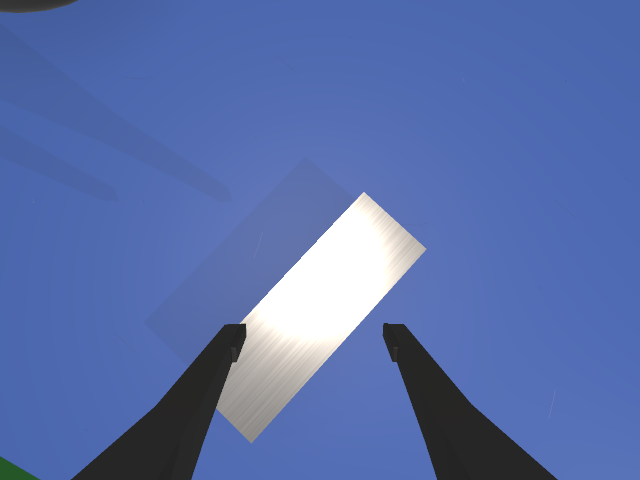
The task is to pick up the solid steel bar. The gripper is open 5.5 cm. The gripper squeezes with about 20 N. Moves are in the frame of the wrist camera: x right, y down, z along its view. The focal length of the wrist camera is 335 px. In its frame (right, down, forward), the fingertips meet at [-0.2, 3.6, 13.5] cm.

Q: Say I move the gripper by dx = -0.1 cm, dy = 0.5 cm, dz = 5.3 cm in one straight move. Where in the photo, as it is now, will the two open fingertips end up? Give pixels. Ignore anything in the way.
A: [265, 313] and [363, 313]

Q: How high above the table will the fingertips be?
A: 0.8 cm

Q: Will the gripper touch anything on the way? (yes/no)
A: yes

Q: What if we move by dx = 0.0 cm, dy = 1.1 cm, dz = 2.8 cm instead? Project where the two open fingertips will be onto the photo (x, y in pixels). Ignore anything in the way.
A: [259, 336] and [372, 336]

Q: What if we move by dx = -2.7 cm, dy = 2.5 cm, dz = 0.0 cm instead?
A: [179, 392] and [315, 391]
